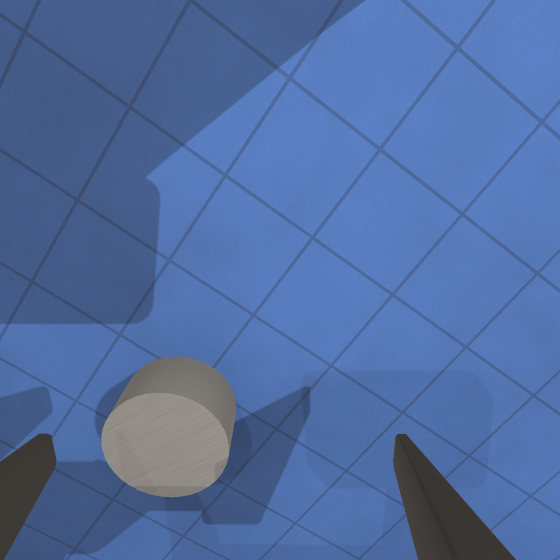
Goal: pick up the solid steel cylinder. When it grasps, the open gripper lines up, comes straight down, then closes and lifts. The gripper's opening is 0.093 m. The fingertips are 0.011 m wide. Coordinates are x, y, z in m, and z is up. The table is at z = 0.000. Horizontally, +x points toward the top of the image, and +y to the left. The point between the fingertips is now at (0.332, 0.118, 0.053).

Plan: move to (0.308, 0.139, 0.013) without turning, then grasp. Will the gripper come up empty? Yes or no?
No
